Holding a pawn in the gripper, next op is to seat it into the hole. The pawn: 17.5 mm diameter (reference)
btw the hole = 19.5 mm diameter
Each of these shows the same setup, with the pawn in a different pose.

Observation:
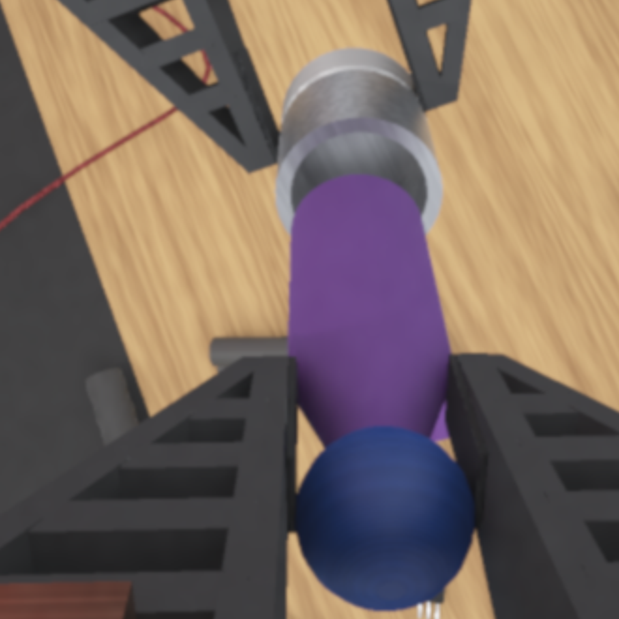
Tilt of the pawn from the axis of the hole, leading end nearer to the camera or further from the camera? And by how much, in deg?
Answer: 0 degrees
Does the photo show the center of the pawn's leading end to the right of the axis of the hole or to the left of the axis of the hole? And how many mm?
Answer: left, 1 mm
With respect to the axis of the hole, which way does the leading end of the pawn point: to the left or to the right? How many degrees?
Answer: left, 1 degree
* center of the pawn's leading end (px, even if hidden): (356, 232)
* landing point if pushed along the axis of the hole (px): (354, 196)
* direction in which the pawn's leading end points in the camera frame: [-0.03, -0.58, 0.82]
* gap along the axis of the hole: 10 mm

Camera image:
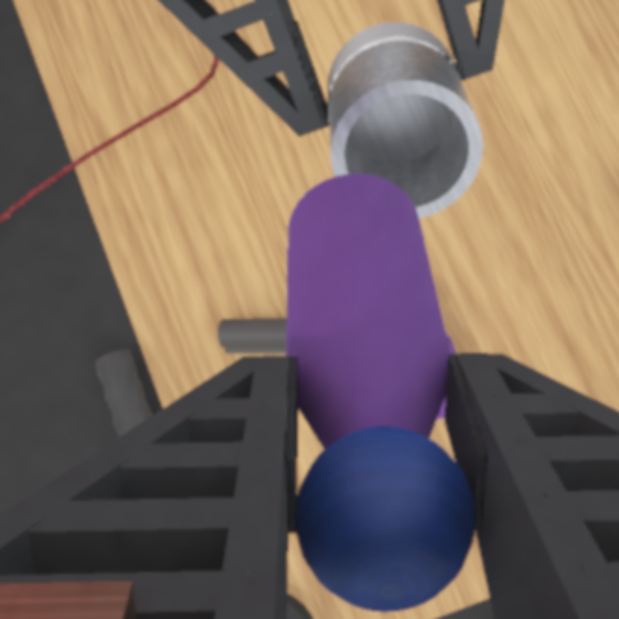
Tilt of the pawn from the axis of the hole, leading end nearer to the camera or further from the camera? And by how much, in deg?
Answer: 0 degrees
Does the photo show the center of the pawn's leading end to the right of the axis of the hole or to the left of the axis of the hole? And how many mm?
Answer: left, 9 mm
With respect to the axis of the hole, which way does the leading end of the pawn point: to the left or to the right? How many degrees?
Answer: 0 degrees
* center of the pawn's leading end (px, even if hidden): (353, 231)
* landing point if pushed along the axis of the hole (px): (346, 150)
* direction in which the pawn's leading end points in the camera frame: [-0.04, -0.58, 0.82]
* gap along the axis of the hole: 25 mm

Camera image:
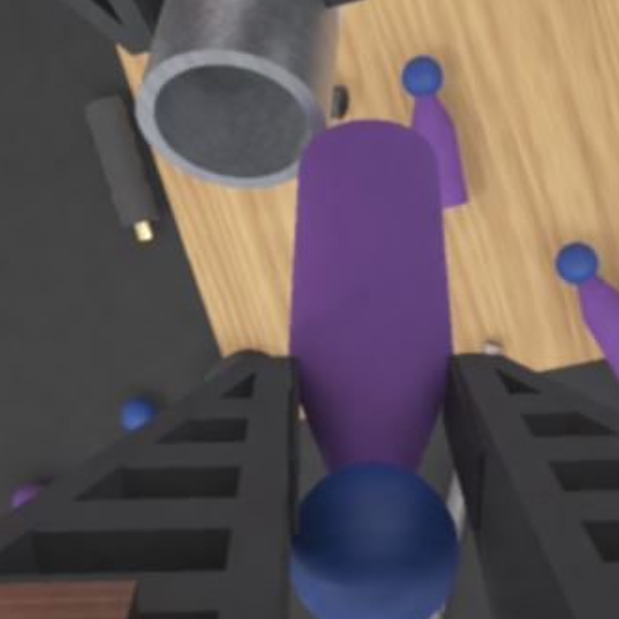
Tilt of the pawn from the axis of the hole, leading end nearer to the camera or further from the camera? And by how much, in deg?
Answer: further, 5 degrees
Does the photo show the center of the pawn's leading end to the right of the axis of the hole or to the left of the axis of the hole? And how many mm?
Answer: right, 18 mm
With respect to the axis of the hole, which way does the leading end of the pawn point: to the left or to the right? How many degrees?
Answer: left, 4 degrees
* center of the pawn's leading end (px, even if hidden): (368, 170)
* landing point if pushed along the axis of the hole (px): (369, 154)
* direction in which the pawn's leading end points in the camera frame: [0.01, -0.80, 0.60]
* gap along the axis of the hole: 3 mm

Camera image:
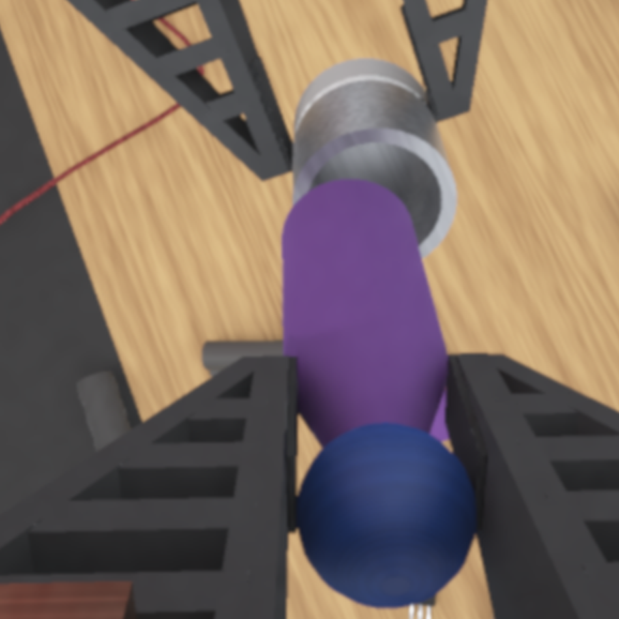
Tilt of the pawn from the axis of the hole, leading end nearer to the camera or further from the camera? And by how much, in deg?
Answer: further, 1 degree
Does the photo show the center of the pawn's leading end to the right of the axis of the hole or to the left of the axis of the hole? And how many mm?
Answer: left, 4 mm
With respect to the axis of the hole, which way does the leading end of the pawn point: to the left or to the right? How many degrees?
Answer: left, 2 degrees
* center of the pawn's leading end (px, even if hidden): (347, 237)
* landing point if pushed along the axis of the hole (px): (344, 198)
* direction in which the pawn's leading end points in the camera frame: [-0.06, -0.56, 0.83]
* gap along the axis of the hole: 11 mm

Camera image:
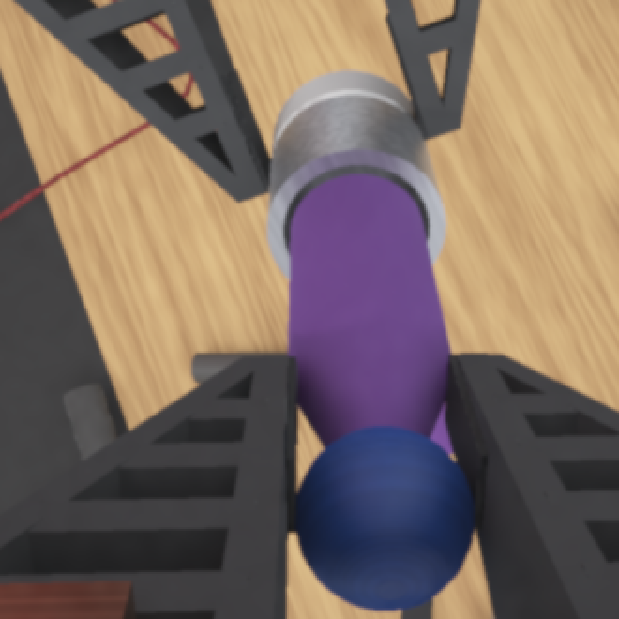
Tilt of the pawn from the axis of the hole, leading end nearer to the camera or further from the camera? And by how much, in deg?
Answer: 0 degrees
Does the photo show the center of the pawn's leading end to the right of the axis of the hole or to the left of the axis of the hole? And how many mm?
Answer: 0 mm
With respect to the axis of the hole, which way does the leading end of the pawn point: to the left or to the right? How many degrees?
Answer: 0 degrees
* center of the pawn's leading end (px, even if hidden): (356, 232)
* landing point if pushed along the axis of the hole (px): (356, 231)
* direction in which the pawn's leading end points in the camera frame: [-0.03, -0.58, 0.82]
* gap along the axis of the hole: 0 mm
